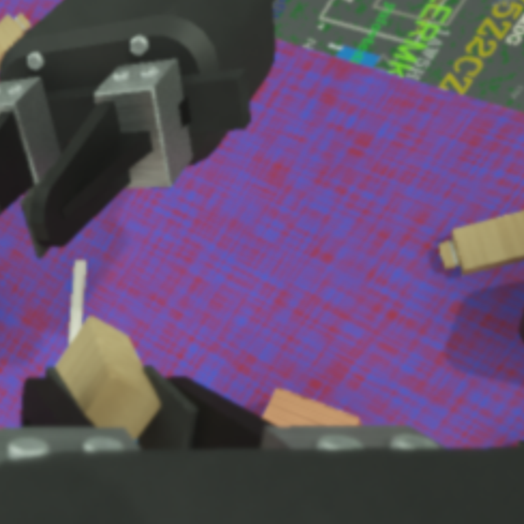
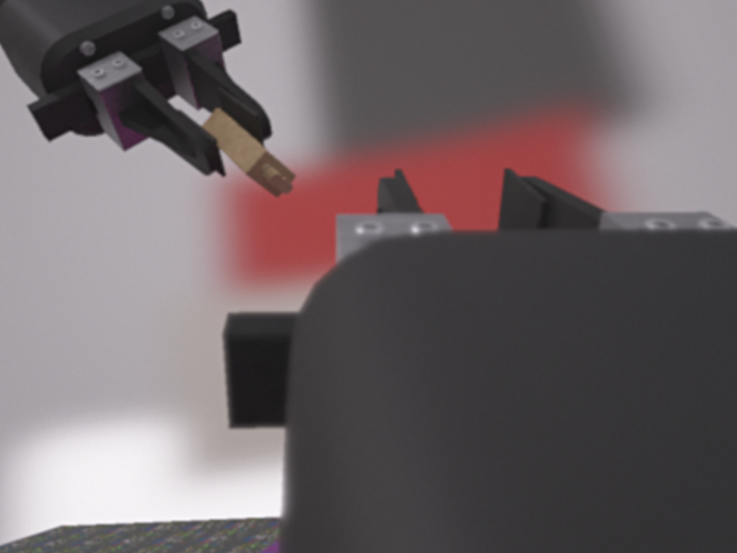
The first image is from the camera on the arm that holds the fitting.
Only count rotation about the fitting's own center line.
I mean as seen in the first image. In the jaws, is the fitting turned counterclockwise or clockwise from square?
clockwise
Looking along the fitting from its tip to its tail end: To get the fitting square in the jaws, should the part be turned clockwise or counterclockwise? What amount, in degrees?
clockwise, 28°
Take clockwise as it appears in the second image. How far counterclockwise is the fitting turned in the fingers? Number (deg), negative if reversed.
28
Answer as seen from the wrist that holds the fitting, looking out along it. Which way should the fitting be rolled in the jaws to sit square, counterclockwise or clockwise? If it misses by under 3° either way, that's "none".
counterclockwise
